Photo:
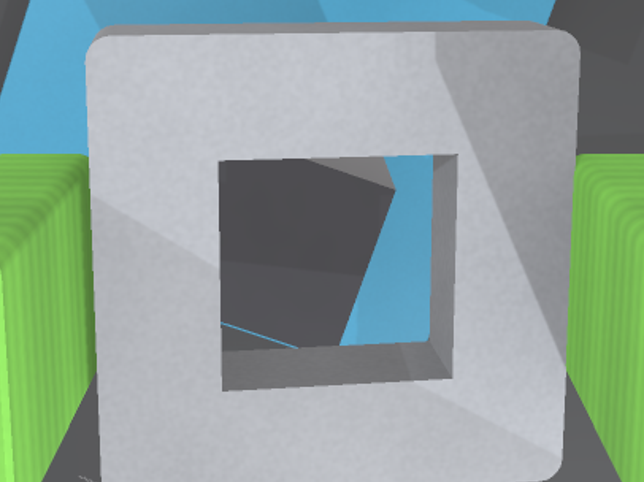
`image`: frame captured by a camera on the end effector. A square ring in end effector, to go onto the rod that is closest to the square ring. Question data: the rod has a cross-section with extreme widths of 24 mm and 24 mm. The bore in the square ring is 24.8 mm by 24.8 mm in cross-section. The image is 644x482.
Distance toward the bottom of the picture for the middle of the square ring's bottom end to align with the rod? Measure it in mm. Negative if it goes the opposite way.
4.8
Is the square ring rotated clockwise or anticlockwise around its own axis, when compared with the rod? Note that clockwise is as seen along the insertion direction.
anticlockwise
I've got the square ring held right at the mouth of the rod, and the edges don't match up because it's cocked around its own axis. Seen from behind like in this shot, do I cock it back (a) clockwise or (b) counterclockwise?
a
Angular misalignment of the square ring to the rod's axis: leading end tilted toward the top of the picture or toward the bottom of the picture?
up
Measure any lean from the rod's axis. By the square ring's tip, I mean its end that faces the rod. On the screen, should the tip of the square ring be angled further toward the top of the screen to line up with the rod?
No
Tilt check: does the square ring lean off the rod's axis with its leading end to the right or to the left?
left
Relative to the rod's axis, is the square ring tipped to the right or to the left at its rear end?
right
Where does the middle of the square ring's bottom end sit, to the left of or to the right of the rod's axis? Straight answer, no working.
right
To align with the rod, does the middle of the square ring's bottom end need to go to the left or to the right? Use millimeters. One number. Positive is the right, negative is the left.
-5.9
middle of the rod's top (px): (277,246)
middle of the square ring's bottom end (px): (324,243)
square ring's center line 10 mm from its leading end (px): (337,270)
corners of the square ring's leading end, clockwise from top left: (91,24), (546,19), (530,435), (107,462)
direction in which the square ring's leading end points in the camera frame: [-0.14, -0.19, 0.97]
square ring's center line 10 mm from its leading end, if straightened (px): (326,266)
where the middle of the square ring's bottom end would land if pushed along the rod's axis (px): (322,210)
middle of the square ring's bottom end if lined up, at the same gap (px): (273,284)
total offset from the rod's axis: 7.6 mm
